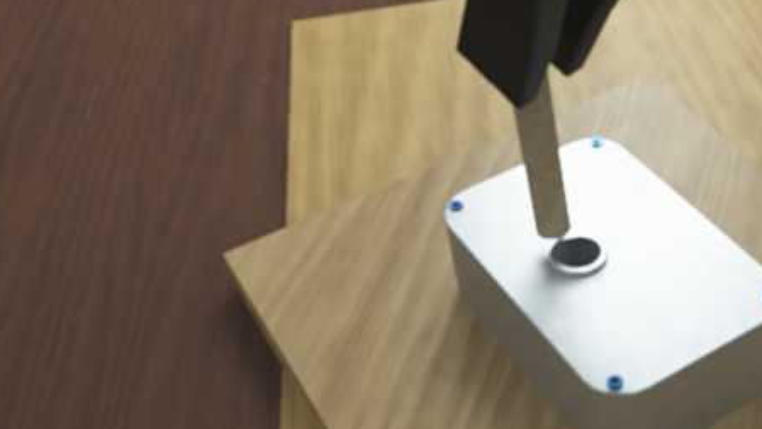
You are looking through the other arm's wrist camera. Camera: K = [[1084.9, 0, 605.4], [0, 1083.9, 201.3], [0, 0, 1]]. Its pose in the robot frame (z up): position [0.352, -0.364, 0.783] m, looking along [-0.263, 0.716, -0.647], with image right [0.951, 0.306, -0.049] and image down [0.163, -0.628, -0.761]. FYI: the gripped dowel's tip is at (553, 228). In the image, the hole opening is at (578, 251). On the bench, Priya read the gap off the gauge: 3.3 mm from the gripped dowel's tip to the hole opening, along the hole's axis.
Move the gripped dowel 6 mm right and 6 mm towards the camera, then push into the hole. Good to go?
Not yet. Swing the gripped dowel's rear end 2.8 degrees right and 4.0 degrees towards the camera, pivoting on its bottom. Then make that move, and slide it straight in.
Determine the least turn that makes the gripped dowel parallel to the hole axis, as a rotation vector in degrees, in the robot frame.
[3, 4, 0]
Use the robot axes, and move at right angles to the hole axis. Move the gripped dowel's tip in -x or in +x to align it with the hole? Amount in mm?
+x, 8 mm
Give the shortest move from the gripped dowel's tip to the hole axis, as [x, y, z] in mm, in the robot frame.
[8.0, -3.6, 0.0]
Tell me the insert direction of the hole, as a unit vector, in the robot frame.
[0.00, 0.00, -1.00]
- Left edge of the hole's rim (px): (554, 254)
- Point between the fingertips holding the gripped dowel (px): (520, 57)
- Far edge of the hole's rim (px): (576, 236)
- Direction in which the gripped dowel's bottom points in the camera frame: [0.10, 0.80, 0.59]
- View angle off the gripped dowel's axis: 52.7 degrees
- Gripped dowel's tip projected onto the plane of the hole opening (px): (554, 237)
